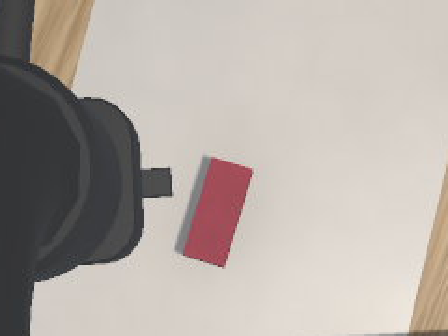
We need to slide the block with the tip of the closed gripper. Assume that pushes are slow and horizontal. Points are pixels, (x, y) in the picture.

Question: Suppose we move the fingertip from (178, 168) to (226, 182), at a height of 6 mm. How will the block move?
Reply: It slides, and turns clockwise by about 35° (seen from above).

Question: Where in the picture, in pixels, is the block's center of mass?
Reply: (218, 213)

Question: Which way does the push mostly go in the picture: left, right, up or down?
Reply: right
